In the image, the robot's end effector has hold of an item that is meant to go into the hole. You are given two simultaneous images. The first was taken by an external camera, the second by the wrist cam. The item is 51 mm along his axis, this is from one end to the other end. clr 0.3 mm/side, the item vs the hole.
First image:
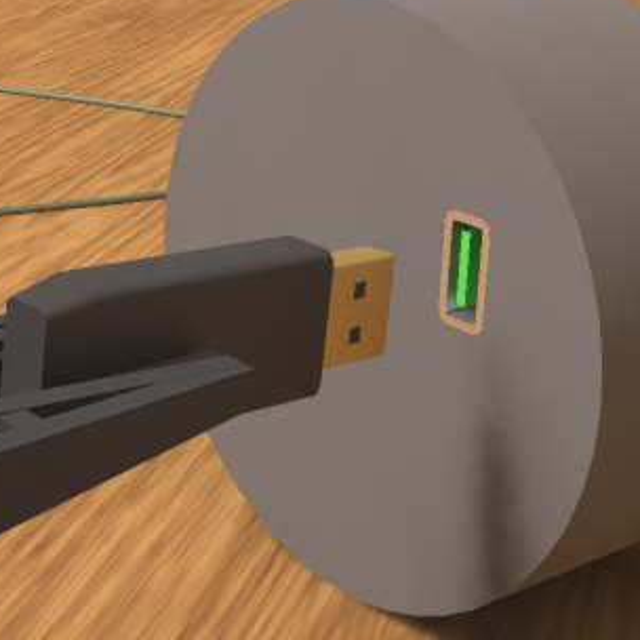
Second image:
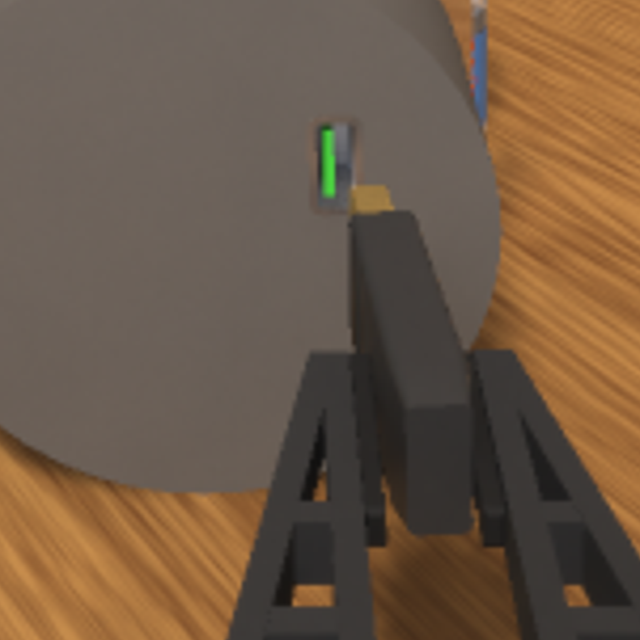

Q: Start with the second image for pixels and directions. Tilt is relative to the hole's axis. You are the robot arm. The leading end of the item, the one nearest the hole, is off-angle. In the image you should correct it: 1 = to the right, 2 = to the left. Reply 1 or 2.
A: 1

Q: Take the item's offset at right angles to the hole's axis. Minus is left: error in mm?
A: 3 mm

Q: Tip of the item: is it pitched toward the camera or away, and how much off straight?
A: Away, 3.4°
